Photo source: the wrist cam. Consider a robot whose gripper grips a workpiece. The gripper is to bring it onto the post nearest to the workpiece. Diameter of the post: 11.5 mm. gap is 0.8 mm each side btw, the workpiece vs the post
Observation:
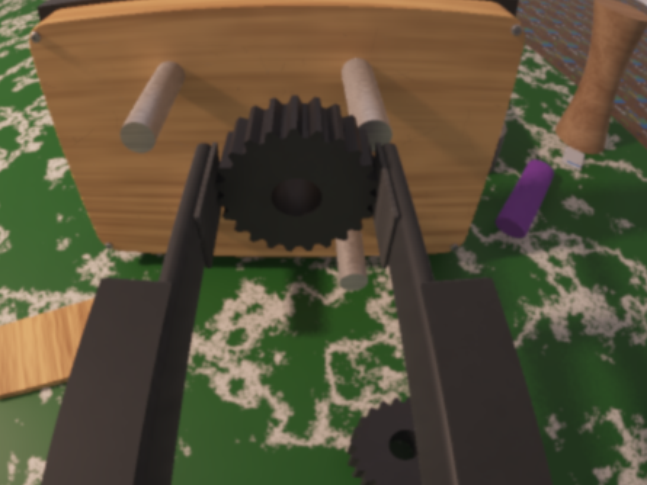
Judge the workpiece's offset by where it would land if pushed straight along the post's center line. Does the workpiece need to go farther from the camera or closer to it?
Closer to the camera, by 1 mm.

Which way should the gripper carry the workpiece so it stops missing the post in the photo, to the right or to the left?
It should carry it to the right.

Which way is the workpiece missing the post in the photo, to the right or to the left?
It's missing it to the left.
